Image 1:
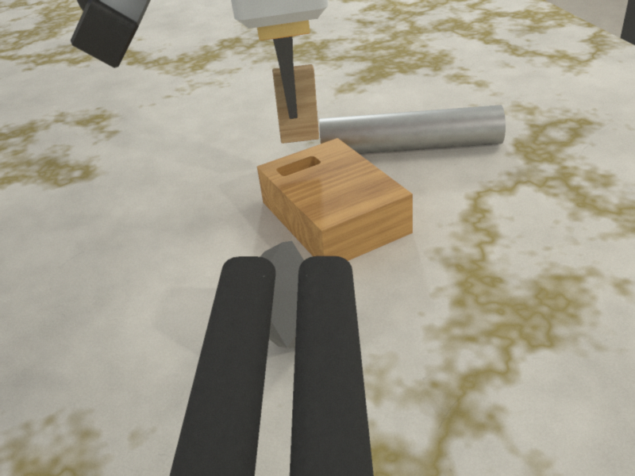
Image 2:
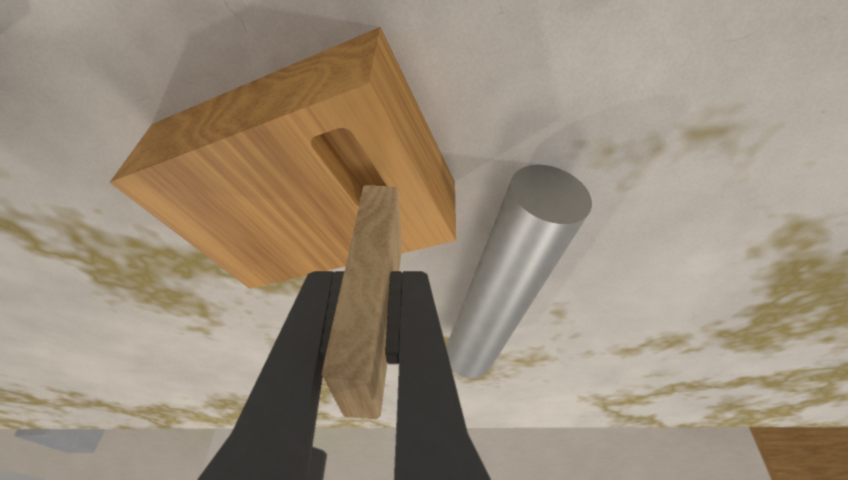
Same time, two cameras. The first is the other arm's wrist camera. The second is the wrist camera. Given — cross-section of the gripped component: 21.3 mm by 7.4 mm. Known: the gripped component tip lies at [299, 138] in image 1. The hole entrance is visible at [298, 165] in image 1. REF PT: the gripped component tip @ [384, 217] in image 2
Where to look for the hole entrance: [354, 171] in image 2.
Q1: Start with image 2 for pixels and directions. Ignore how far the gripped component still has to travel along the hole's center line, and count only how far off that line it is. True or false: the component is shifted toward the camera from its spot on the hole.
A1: False

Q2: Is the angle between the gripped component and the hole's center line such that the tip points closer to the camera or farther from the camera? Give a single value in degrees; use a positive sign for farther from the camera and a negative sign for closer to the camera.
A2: -1

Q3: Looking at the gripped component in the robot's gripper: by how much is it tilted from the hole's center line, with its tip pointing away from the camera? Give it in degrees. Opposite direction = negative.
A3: -1

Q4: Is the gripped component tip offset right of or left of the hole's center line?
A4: Right

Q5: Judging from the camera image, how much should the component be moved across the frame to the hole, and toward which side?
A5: 9 mm toward the left

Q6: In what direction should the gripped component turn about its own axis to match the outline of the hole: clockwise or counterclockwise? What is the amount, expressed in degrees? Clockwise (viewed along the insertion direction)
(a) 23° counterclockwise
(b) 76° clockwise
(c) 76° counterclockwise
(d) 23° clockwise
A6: a

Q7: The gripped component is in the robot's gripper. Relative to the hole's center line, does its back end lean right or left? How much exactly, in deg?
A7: 2° left

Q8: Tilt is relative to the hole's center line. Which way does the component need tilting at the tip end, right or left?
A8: Left
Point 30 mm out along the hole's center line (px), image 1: [292, 116]
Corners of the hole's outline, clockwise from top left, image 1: [274, 168], [313, 155], [322, 162], [283, 177]
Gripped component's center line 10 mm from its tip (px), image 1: [298, 122]
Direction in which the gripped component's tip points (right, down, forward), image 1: [0.07, 0.77, 0.63]
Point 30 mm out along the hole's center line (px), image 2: [333, 274]
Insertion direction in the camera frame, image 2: [0.03, -0.77, 0.63]
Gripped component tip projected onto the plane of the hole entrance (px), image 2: [389, 180]
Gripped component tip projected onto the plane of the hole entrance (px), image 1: [302, 157]

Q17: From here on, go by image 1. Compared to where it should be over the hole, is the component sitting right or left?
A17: right

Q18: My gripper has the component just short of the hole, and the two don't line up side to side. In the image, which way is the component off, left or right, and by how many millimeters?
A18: Right, 2 mm

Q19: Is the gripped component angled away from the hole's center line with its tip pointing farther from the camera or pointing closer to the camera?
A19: Farther

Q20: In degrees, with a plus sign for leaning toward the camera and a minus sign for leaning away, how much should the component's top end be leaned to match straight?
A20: -2°
